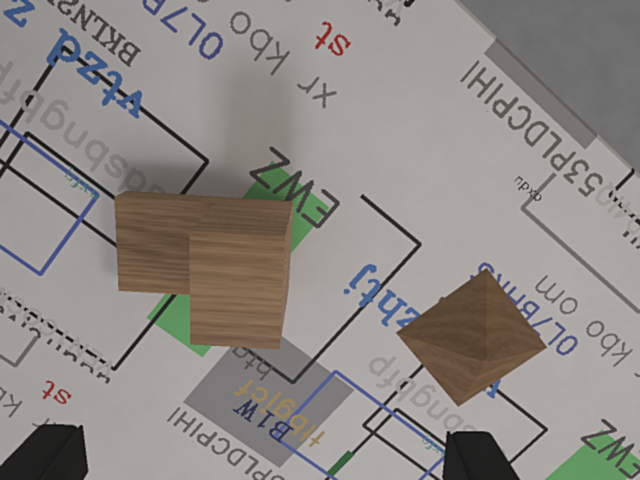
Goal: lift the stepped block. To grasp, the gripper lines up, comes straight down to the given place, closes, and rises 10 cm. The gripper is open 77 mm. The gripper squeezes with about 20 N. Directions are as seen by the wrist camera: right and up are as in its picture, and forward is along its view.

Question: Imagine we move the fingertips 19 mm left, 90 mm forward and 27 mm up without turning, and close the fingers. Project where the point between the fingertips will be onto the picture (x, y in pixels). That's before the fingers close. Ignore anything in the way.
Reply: [242, 287]

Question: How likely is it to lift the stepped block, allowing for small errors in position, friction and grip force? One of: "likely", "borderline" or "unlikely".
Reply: likely

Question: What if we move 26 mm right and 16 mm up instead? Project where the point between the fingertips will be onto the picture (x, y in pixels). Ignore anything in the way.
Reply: [384, 378]

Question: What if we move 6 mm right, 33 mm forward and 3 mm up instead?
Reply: [298, 391]

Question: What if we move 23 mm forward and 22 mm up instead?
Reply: [275, 329]

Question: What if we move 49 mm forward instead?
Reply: [282, 387]
